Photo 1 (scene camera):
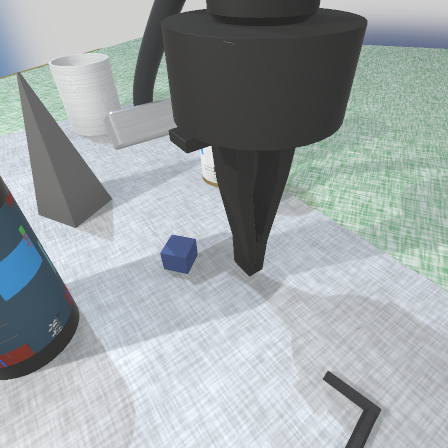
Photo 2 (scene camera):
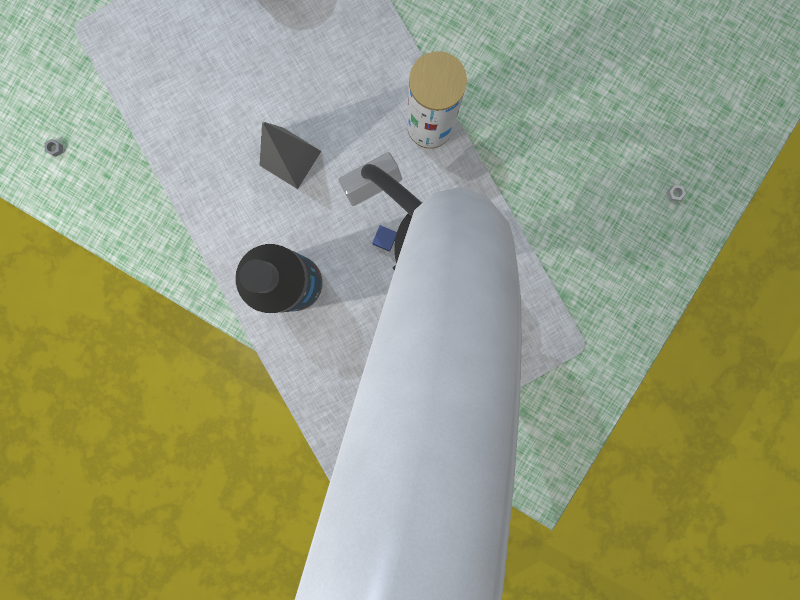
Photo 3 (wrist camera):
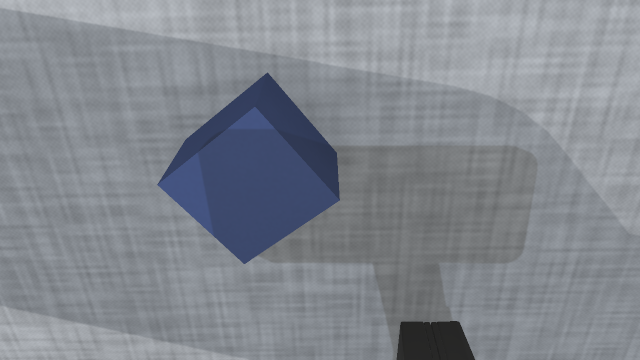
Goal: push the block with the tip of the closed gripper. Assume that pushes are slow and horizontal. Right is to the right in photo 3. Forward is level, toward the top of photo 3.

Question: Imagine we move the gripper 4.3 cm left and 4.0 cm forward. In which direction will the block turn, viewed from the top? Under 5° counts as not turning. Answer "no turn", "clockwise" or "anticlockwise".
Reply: clockwise

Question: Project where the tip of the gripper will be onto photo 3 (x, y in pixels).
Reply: (214, 196)

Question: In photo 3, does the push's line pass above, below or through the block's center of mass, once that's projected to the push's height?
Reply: Below it
